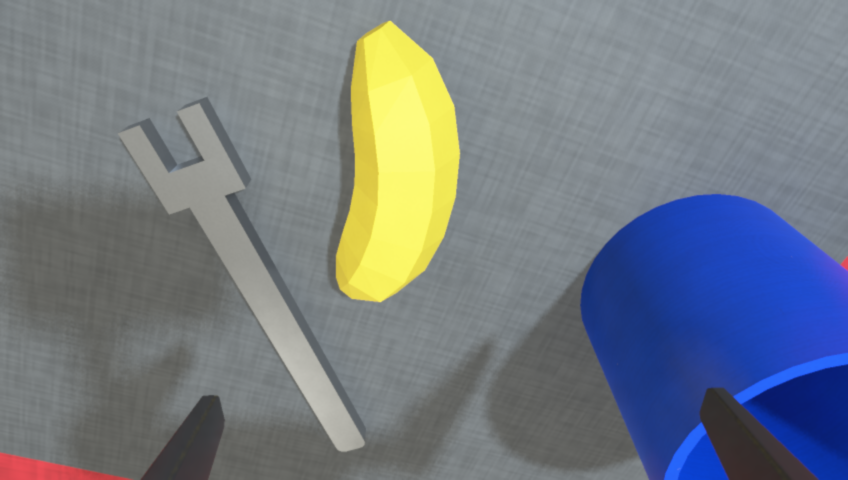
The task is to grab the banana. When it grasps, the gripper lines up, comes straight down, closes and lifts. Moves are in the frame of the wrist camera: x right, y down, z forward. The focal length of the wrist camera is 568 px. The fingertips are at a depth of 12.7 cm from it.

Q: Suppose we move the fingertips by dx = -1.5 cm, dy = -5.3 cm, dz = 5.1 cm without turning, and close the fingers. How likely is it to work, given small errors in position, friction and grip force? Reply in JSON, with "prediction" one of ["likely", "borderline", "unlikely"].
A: {"prediction": "borderline"}

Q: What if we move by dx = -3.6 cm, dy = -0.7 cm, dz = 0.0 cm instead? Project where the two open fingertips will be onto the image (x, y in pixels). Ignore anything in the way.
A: (59, 375) and (542, 368)

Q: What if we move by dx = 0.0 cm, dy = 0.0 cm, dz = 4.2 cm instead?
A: (272, 366) and (633, 361)

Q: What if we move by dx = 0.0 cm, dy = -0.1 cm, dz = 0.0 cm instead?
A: (222, 403) and (702, 396)
